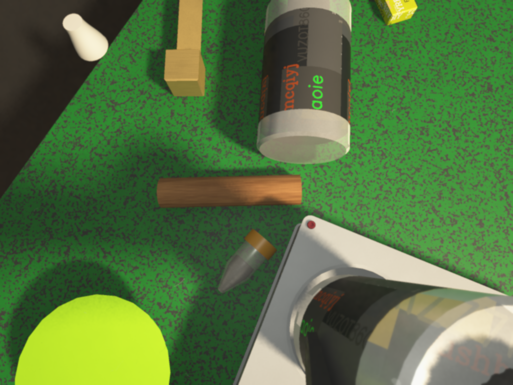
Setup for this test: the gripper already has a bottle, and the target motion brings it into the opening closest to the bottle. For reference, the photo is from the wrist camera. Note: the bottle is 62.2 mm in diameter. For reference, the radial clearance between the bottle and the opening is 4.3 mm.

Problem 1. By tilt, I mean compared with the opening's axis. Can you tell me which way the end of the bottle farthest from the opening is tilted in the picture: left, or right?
Right

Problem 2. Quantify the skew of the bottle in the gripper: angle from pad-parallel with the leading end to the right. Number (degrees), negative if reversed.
-6

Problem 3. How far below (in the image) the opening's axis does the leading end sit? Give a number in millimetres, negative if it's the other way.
-0.5

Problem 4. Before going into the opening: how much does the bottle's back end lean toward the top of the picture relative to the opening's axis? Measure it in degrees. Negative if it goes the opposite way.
0

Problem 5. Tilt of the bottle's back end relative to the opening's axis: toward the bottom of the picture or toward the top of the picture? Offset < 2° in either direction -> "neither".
neither
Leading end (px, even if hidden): (348, 332)
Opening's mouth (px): (353, 332)
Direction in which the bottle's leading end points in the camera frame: [-0.09, 0.20, 0.98]
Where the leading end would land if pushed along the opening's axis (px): (346, 331)
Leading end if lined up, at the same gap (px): (355, 333)
